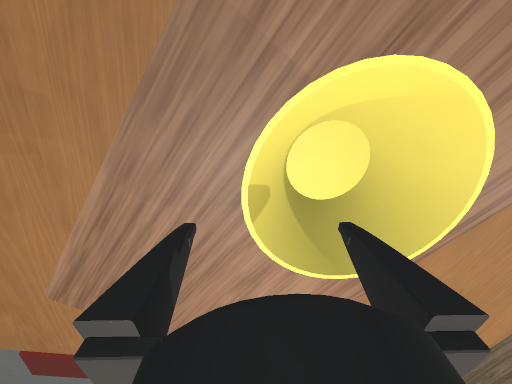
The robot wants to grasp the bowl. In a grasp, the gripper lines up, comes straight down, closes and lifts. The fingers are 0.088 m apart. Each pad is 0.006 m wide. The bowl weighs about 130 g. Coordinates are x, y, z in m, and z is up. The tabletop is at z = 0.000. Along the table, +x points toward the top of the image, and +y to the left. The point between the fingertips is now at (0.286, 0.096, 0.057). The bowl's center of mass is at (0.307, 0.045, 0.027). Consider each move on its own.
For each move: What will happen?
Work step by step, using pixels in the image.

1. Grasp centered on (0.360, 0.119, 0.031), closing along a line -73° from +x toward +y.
Open fingertips: (156, 114) and (305, 62)
Their height above the table: 0.031 m
Way in: a finger hits the bowl at (345, 68).
Answer: A finger hits the bowl on the way in.

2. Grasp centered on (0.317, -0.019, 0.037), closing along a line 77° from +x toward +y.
Open fingertips: (385, 150) and (503, 178)
Their height above the table: 0.037 m
Way in: clear.
The fingers overlap it by 0.022 m from their tips.
Width at the pads: 0.020 m
Once gripped, the pads press on it about 20° from head-on.
Weight: about 130 g
Center of mass: (338, 174), 0.060 m horizontally from the middle of where it's gripped
That's more twist than the pads can resist.
Answer: It swings in the fingers, since they grip too far from its center of mass.
